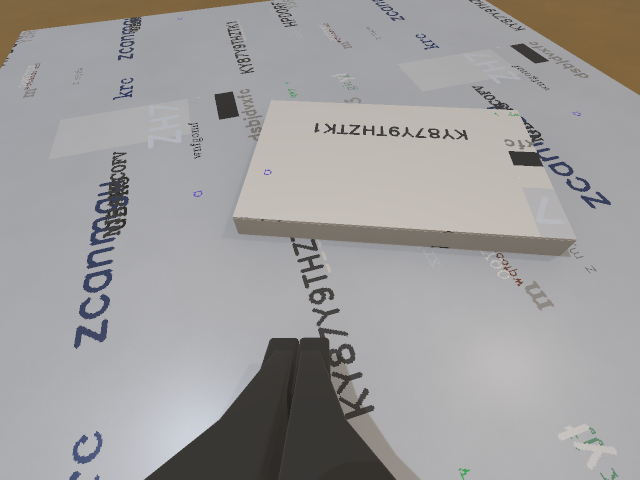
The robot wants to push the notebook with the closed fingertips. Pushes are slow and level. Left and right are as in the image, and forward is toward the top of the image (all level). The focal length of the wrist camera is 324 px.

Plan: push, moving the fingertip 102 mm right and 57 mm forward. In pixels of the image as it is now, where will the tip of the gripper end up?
[543, 225]

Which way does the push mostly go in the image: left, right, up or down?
right

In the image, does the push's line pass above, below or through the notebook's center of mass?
Below it

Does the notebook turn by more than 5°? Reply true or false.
true

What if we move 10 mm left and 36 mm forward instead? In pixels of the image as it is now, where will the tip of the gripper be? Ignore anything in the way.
[276, 269]

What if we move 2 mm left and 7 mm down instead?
[294, 370]

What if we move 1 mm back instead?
[299, 369]

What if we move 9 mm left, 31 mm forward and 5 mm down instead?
[281, 286]

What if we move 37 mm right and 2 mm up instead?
[414, 362]
